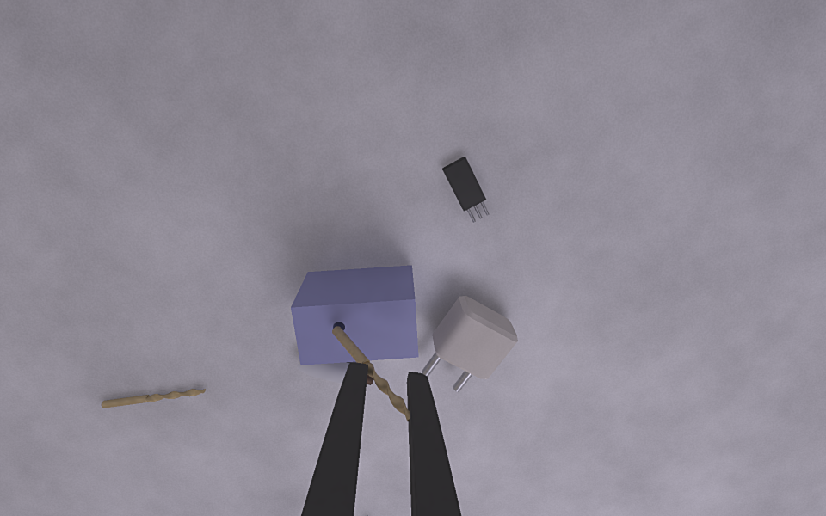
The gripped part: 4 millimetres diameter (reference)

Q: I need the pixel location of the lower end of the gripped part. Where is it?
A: (336, 329)
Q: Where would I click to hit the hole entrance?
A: (339, 327)
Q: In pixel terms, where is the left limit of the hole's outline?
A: (333, 325)
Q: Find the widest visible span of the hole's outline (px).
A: 12
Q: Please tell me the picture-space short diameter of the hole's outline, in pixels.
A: 10
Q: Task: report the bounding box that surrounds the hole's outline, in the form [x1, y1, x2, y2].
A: [332, 321, 345, 332]
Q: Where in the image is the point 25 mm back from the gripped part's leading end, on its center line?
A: (366, 365)
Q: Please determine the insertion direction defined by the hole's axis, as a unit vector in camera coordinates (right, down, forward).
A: [-0.04, -0.36, 0.93]
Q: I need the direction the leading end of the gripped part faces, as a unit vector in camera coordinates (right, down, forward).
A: [-0.58, -0.41, 0.71]
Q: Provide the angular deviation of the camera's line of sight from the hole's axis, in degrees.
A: 30.7
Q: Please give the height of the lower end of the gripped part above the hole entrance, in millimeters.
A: 2.5
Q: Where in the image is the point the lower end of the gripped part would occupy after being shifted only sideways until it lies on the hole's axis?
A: (338, 330)
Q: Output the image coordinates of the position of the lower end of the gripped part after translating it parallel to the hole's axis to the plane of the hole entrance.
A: (336, 326)
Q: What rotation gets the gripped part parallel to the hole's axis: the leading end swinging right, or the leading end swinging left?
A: right
